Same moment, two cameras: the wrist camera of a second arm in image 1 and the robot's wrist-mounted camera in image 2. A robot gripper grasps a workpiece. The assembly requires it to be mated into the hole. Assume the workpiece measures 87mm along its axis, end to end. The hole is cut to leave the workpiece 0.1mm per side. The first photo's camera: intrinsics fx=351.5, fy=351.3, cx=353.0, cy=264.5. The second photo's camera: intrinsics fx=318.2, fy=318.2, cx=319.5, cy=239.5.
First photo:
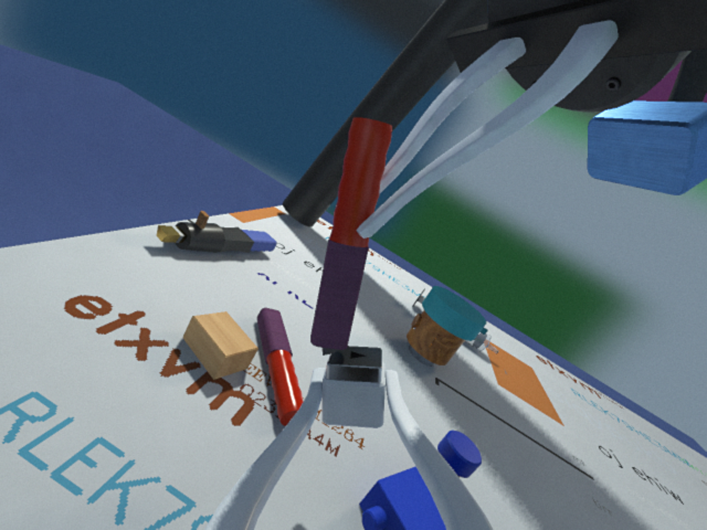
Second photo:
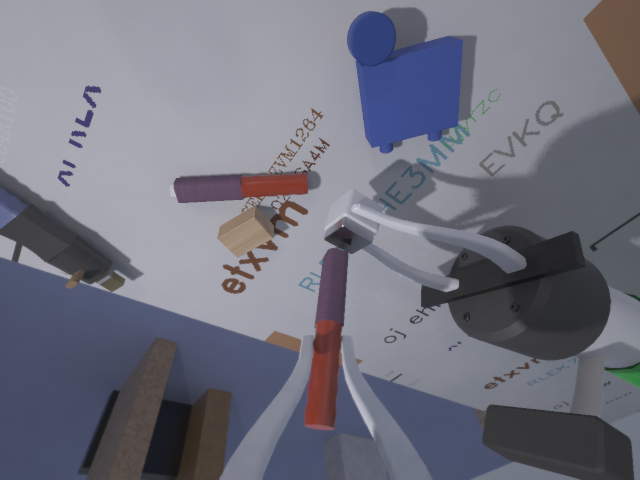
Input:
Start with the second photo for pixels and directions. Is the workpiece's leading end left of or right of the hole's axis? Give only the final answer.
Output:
left
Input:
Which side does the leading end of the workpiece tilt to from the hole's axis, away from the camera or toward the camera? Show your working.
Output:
If it were straight, the workpiece would be seen about 61° from end-on
It's seen about 54° from end-on
Its rear end leans 61 - 54 = 7° toward the camera, so its leading end points away from the camera
Final answer: away
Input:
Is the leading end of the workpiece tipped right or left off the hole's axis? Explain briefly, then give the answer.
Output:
Leading end at [336, 249]
50 mm back along its center line: [327, 335]
If it were straight, that would be at [311, 336]
The difference has a component of 15.4 px right
At about 2.11 px/mm, that's 15.4 / 2.11 = 7.3 mm
Its rear end leans asin(7.3 / 50) = 8° that way, so its leading end points left
Final answer: left
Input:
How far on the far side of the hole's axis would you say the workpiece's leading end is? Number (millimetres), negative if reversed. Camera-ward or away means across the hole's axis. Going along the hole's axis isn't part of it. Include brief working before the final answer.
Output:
The second photo: leading end at [336, 249], hole at [347, 241]
The first photo: leading end at [326, 352], hole at [355, 355]
Let g be the gap along the axis, d the offset away from the second photo's camera, and s the offset to the right in the second photo
s ≈ -4.7 mm
In the second photo it looks 6.0 mm out along the axis: 0.86 g + 0.51 d + 0.01 s = 6.0
In the first photo it looks -11.7 mm across the axis (right is positive): -0.93 d + 0.37 s = -11.7
Solving: g = 0.7 mm, d = 10.7 mm
Final answer: 10.7
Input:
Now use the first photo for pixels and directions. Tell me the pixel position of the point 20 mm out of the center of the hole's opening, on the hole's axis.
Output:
[357, 306]
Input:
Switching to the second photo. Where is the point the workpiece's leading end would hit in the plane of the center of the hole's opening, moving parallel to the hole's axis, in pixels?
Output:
[336, 248]
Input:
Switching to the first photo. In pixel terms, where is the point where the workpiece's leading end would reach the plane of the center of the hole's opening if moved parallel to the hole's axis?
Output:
[326, 353]
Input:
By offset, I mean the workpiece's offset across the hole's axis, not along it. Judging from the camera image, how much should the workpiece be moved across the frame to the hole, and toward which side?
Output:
11.7 mm toward the right
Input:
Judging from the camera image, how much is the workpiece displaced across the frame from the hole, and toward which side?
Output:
11.7 mm toward the left
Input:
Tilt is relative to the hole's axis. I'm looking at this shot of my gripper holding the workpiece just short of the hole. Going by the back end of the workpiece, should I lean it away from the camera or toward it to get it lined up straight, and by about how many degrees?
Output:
Away from the camera, 6°
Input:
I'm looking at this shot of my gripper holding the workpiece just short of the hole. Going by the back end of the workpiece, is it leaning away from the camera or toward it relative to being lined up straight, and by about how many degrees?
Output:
Toward the camera, 6°
